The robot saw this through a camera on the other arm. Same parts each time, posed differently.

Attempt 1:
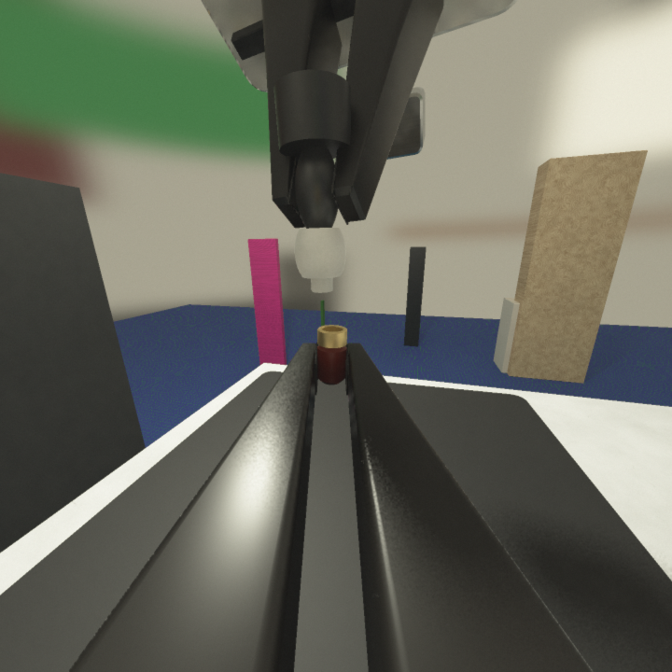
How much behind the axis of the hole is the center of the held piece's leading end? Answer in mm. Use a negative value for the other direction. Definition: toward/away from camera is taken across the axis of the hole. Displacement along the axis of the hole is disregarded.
-8.3

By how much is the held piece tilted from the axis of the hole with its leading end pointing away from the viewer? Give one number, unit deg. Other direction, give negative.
2.0

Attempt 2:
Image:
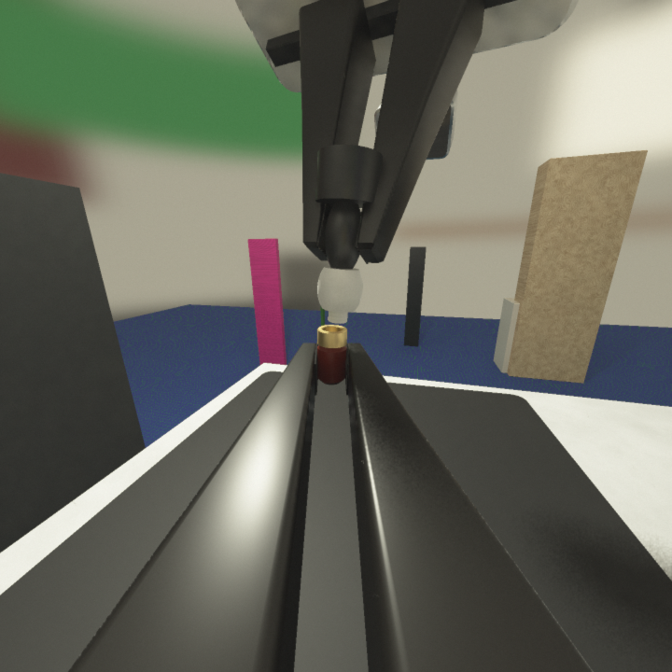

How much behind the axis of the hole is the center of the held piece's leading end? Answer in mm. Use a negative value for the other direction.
0.4

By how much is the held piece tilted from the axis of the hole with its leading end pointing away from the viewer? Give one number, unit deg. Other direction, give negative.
1.0

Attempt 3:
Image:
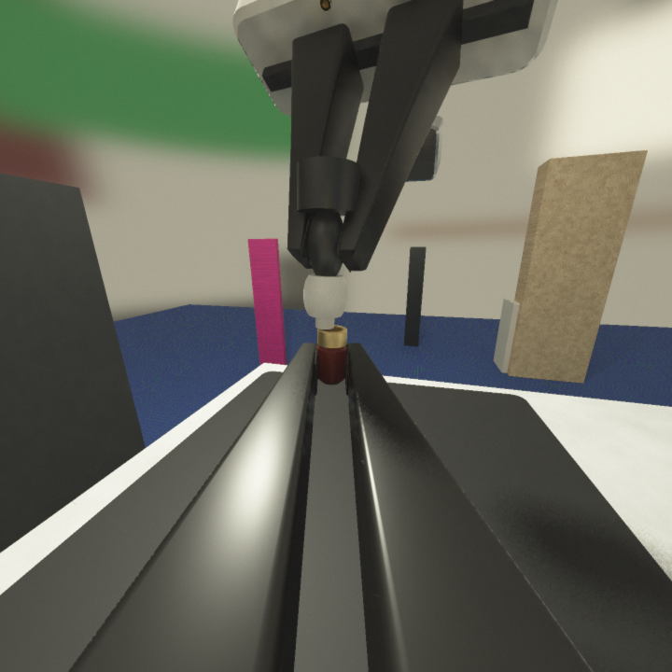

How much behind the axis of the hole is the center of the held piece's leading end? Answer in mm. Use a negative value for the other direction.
1.6

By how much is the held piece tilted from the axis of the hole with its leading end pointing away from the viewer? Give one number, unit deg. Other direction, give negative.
0.3
